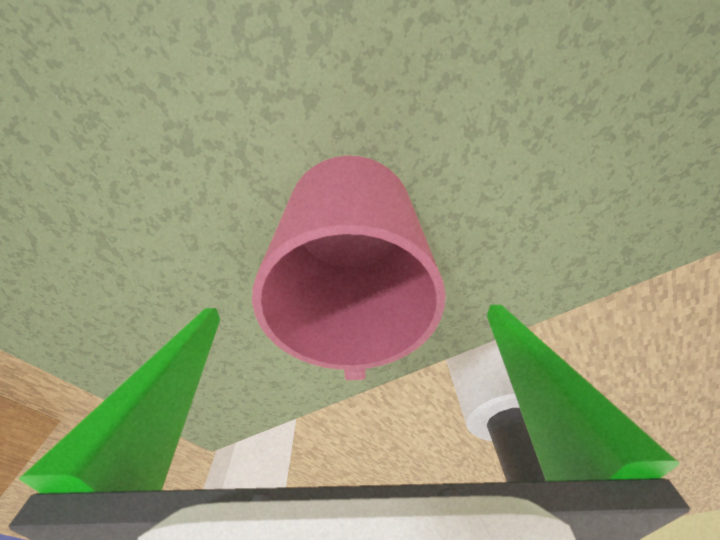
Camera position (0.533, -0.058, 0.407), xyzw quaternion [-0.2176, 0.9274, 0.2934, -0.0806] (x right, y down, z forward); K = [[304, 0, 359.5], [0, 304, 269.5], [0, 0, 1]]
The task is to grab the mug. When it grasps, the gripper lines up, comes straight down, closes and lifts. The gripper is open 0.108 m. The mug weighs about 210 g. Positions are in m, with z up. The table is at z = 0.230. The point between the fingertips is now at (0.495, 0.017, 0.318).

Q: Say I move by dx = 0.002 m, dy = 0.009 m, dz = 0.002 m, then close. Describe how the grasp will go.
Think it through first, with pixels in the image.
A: Open fingertips: (206, 331) and (472, 327)
Their height above the table: 0.090 m
Way in: clear.
Between the pads: nothing. They close 0.005 m short of it.
Answer: The fingers miss it, and close on air.
